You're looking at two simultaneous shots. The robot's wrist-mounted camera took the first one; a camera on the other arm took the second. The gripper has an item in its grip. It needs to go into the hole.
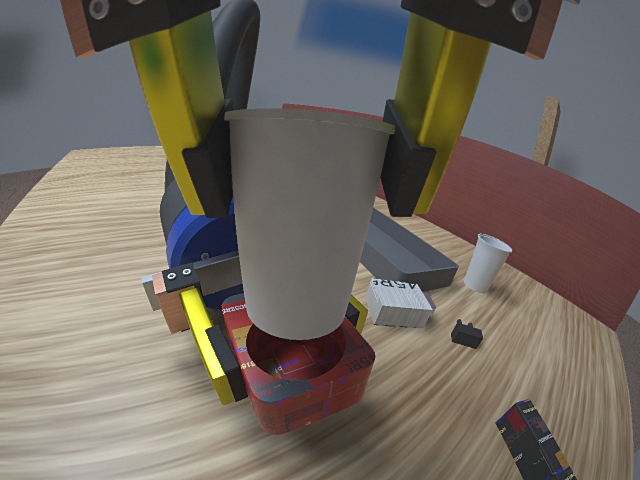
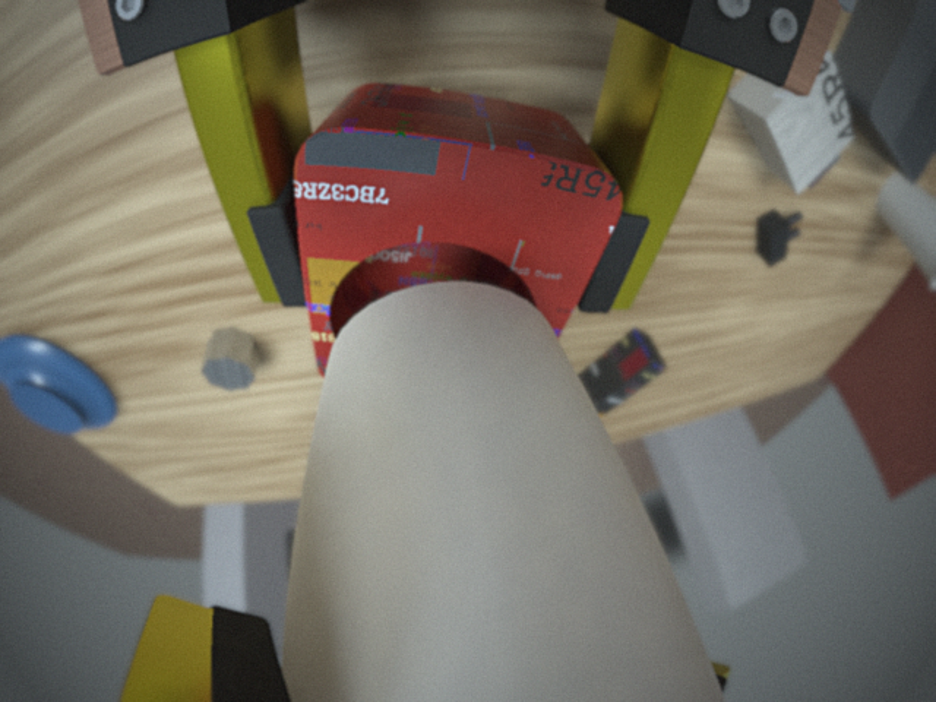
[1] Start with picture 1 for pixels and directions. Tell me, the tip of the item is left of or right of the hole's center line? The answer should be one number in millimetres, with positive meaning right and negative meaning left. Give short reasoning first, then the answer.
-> Tip at (296, 307), hole at (295, 339)
Gap along the axis ≈ 12.7 mm
Pushed straight in, it lands at (296, 331)
Its miss has a component of 0.4 px right
Scale that way ≈ 2.66 px/mm
Offset = 0.4 / 2.66 = 0.2 mm
=> 0.2
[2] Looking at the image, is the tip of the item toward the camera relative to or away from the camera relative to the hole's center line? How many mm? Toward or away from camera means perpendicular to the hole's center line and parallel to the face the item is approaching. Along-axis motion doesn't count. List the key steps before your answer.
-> Picture 1: tip at (296, 307), hole at (295, 339)
Picture 2: tip at (444, 376), hole at (432, 328)
Let g be the gap along the axis, d the offset away from picture 1's camera, and s the offset to the right in picture 1
s ≈ 0.2 mm
In picture 1 it looks 11.4 mm out along the axis: 0.66 g + 0.75 d = 11.4
In picture 2 it looks 7.0 mm out along the axis: 0.73 g - 0.6 d + 0.33 s = 7.0
Solving: g = 12.8 mm, d = 4.0 mm
=> Away, 4.0 mm
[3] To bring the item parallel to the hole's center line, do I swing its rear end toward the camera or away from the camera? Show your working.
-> If it were straight, the item would be seen about 48° from end-on
It's seen about 55° from end-on
Its rear end leans 55 - 48 = 7° away from the camera, so its tip points toward the camera
=> Toward
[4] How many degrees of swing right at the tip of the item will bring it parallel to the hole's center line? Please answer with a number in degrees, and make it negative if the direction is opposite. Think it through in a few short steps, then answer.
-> Tip at (296, 307)
50 mm back along its center line: (306, 160)
If it were straight, that would be at (298, 162)
The difference has a component of 8.9 px right
At about 3.61 px/mm, that's 8.9 / 3.61 = 2.5 mm
Its rear end leans asin(2.5 / 50) = 3° that way, so its tip points left
=> 3
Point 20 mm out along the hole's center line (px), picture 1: (295, 298)
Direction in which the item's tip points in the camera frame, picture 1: [-0.09, 0.93, 0.36]
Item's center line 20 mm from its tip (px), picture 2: (462, 499)
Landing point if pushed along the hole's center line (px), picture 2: (445, 315)
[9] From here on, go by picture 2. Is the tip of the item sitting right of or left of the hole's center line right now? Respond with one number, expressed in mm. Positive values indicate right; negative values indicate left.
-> 2.1
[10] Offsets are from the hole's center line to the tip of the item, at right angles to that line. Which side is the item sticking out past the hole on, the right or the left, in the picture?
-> right
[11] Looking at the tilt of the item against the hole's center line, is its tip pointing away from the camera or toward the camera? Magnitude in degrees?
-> Away, 4 deg
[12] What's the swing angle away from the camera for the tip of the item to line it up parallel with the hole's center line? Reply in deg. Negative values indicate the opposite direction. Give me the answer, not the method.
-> -4
